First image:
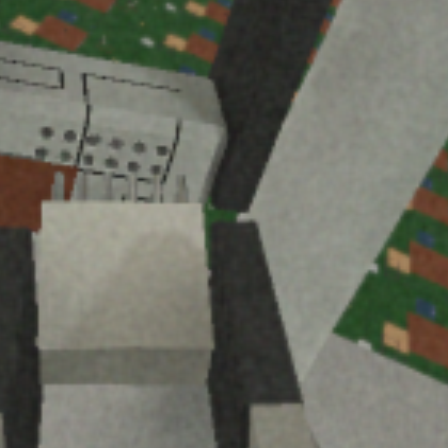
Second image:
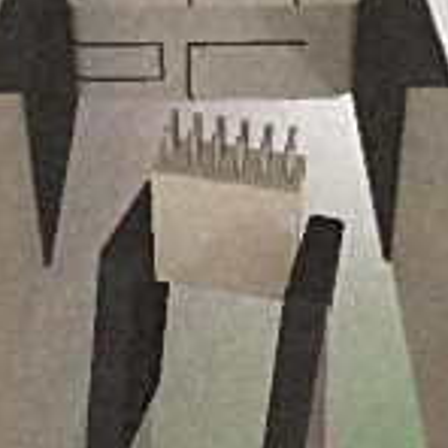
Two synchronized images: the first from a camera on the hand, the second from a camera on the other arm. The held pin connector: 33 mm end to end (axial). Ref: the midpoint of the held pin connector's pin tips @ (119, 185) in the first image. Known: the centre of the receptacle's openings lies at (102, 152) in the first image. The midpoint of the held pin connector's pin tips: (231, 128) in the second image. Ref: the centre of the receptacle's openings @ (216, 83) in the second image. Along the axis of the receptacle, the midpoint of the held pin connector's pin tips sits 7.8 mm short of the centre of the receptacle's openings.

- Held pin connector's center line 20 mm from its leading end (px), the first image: (122, 290)
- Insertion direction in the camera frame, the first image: [-0.08, -0.69, 0.72]
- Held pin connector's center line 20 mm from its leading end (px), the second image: (228, 219)
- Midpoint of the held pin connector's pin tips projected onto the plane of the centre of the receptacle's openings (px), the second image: (230, 82)
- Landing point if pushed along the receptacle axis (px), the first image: (115, 155)
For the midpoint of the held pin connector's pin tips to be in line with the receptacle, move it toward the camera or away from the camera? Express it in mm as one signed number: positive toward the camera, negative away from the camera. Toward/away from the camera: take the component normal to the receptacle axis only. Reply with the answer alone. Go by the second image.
0.0
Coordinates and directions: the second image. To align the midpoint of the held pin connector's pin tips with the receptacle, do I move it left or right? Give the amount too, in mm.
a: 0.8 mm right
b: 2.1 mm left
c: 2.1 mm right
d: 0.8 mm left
b
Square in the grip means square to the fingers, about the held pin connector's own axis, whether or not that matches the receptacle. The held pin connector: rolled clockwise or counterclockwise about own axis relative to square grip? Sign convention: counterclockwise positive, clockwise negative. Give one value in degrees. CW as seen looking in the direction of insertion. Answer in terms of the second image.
-4
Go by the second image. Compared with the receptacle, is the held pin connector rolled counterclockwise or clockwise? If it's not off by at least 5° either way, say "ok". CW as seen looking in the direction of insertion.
Counterclockwise
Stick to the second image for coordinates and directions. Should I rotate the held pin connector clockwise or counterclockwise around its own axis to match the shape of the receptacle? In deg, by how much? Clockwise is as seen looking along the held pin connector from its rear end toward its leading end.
11° clockwise
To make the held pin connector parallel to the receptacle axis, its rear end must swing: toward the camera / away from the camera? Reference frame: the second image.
Toward
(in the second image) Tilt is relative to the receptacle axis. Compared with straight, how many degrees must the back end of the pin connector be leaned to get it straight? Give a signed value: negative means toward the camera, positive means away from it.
-9°
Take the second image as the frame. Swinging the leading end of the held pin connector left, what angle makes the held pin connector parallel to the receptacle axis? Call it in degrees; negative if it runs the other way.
1
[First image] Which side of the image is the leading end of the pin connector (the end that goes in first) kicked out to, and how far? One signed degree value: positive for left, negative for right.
-4°
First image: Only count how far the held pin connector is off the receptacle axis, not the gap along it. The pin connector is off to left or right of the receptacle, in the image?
Right
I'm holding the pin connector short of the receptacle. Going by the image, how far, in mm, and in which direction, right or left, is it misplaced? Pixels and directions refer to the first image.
1.9 mm, right
